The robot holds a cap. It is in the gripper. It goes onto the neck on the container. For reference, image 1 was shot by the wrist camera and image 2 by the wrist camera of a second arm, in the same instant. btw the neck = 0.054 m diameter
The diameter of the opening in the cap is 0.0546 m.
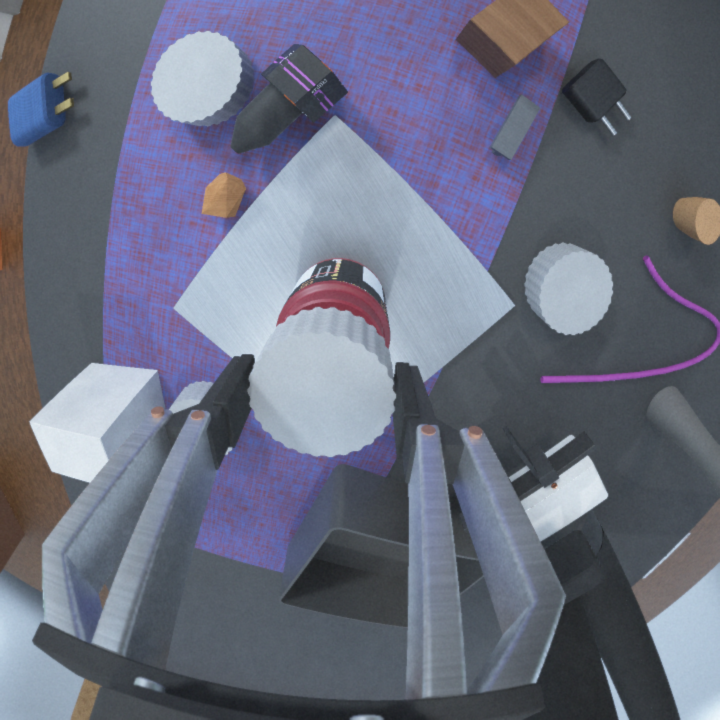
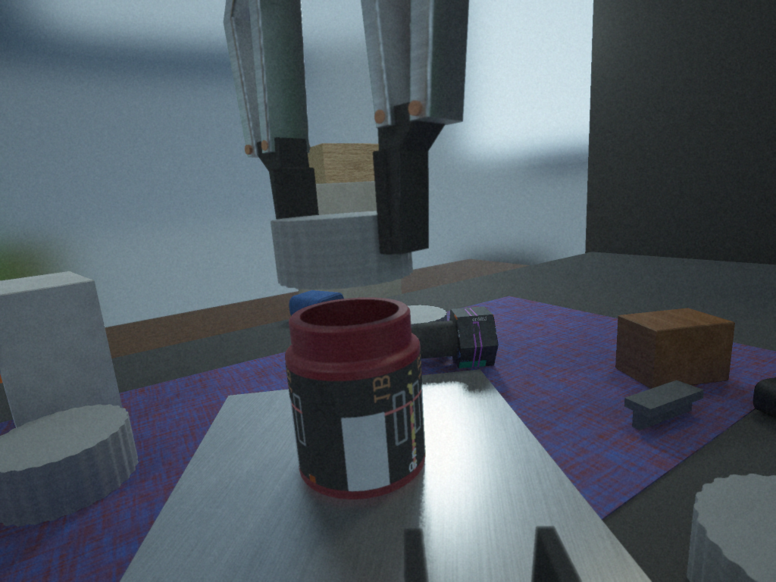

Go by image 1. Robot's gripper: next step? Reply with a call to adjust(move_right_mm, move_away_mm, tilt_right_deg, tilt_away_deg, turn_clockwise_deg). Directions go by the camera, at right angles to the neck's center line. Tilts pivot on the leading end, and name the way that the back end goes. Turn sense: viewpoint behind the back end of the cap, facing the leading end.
adjust(0.0, 0.0, 0, 0, 0)
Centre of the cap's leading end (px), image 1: x=326, y=368
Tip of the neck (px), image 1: x=329, y=352
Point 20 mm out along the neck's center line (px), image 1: x=325, y=372
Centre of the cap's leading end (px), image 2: x=346, y=274
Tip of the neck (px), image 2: x=349, y=311
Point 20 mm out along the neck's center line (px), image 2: x=345, y=267
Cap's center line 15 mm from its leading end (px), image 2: x=343, y=240
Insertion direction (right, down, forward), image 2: [0.07, 0.97, 0.21]
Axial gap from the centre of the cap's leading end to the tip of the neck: 16 mm
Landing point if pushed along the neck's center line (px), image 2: x=349, y=311
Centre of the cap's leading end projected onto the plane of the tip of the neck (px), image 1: x=329, y=352

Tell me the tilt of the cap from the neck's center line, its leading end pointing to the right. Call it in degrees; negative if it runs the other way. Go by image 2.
0
